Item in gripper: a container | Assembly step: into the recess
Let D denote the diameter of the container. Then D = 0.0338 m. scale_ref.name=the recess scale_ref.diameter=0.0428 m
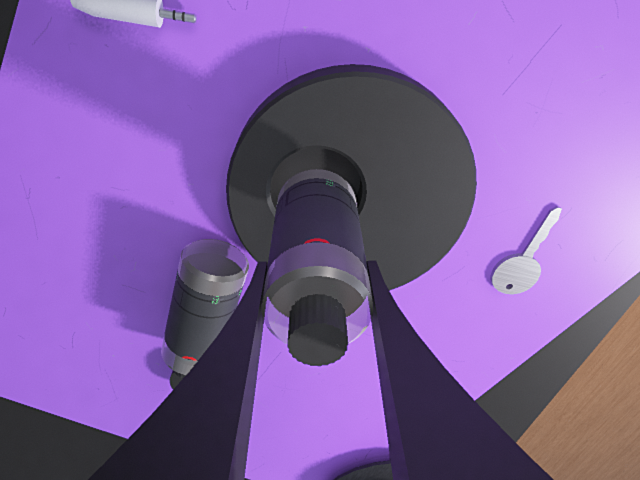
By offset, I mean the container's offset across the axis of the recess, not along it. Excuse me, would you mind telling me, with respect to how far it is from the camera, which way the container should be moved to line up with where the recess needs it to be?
Farther from the camera
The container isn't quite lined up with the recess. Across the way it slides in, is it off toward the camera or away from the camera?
toward
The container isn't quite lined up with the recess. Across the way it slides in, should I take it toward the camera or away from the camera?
away
